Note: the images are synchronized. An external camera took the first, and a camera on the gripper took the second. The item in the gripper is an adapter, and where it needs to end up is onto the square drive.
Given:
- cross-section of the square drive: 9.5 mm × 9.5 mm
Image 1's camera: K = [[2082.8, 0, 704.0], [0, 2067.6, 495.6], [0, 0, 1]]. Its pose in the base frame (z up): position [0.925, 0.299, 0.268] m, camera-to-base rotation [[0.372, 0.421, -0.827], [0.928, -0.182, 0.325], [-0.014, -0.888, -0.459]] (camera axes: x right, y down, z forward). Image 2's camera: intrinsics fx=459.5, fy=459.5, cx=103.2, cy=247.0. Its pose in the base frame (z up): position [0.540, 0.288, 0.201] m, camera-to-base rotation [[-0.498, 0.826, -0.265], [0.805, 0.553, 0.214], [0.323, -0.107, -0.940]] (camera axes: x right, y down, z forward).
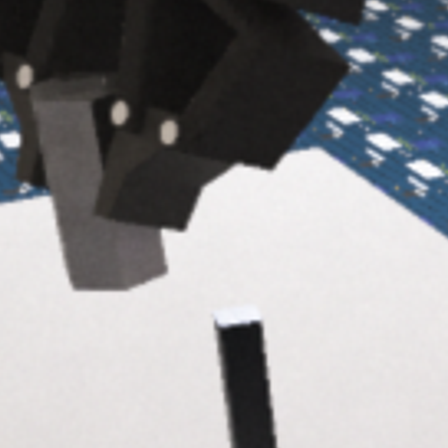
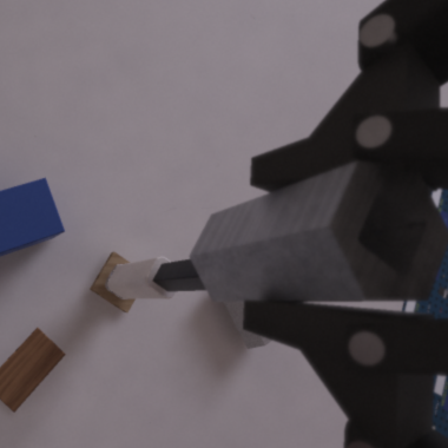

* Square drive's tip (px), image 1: (237, 315)
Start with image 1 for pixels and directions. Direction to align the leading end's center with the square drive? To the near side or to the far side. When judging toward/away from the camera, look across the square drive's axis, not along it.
Far side
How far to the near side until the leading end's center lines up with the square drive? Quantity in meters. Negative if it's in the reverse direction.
-0.019
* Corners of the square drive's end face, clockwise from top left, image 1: (212, 311), (254, 304), (262, 319), (219, 326)
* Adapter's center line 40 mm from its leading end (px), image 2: (389, 231)
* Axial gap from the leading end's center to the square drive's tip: 0.020 m
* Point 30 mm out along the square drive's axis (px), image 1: (221, 188)
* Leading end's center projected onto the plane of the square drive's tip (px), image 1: (130, 360)
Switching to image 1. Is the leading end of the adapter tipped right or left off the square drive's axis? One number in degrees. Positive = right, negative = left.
2
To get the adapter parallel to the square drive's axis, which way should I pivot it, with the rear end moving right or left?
Right
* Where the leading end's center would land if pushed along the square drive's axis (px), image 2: (189, 264)
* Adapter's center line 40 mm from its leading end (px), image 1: (82, 88)
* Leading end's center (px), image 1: (117, 273)
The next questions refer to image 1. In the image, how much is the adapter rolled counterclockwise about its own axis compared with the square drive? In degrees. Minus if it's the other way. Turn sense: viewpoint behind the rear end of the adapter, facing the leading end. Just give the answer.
1
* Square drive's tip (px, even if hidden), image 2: (283, 265)
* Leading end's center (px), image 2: (233, 258)
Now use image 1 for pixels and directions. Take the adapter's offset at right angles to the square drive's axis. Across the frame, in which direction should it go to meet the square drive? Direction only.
right
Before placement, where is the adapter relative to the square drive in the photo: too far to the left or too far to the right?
It's too far to the left.
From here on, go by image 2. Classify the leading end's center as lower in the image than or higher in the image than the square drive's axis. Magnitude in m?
Higher, 0.003 m
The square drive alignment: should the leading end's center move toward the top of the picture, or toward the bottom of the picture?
Down
